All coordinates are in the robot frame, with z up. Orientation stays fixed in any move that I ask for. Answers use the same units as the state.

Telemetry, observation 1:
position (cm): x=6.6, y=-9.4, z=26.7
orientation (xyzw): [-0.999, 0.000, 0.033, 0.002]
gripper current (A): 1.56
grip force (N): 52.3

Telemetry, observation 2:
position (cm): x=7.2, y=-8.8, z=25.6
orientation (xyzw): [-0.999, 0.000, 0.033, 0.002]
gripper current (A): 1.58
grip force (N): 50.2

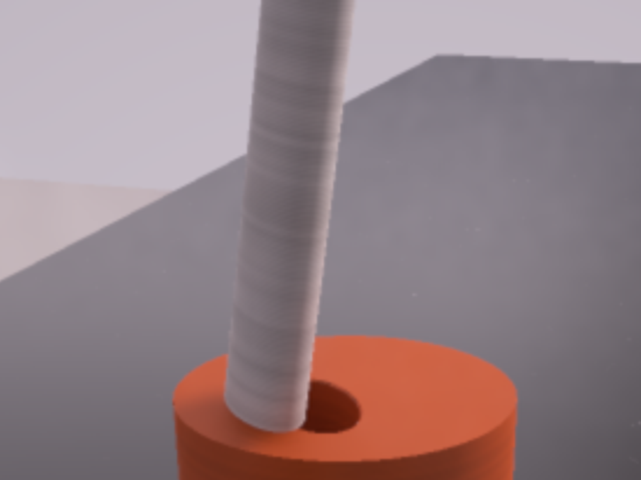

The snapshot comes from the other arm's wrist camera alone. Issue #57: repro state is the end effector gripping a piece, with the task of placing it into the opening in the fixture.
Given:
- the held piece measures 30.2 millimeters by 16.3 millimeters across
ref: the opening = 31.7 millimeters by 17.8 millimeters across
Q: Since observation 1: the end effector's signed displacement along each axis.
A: x=0.6, y=0.6, z=-1.1
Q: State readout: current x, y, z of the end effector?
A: x=7.2, y=-8.8, z=25.6
